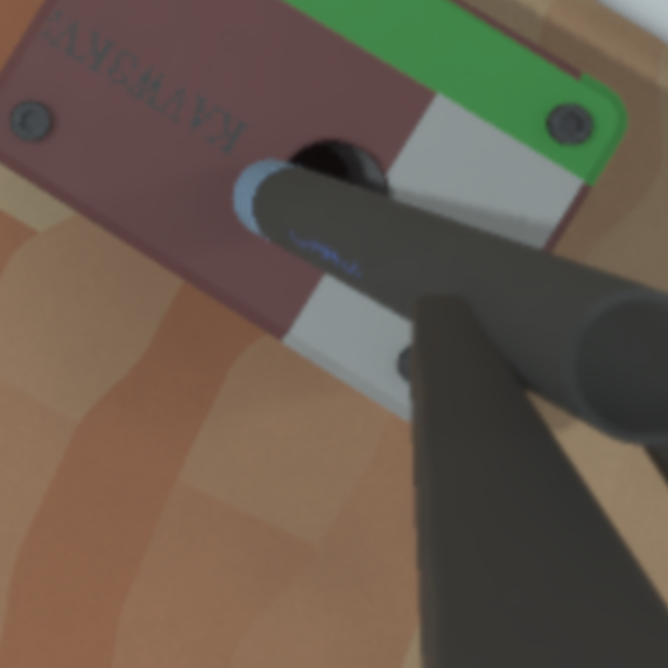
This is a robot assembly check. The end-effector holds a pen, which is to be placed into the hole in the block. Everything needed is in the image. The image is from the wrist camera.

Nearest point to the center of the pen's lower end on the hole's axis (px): x=335, y=197
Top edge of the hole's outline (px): x=332, y=140

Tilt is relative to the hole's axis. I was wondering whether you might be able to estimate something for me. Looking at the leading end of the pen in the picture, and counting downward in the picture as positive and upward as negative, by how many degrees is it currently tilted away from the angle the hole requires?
-3°

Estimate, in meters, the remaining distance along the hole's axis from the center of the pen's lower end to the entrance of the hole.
Hard to tell when looking along the axis: about 0.0000 to 0.0080 m. A look from the side would help.
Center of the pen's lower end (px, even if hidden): x=269, y=197
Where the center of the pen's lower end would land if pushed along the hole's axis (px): x=268, y=196
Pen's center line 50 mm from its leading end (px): x=392, y=253
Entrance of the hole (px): x=333, y=196
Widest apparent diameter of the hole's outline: 116 px
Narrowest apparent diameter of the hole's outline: 112 px
